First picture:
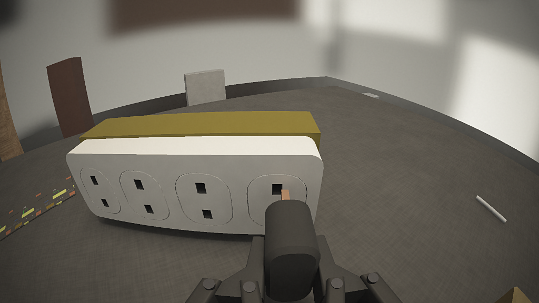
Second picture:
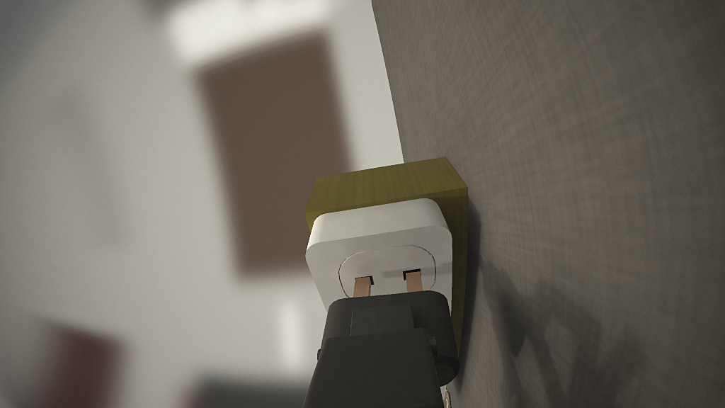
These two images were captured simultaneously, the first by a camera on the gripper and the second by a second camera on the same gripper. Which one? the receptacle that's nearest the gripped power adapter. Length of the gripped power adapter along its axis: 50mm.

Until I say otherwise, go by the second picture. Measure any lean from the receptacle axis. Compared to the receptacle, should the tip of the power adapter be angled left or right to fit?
Left.
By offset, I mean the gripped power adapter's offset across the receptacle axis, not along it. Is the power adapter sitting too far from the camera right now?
No
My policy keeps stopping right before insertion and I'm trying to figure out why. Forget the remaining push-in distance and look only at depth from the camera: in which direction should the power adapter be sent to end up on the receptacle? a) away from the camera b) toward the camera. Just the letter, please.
a
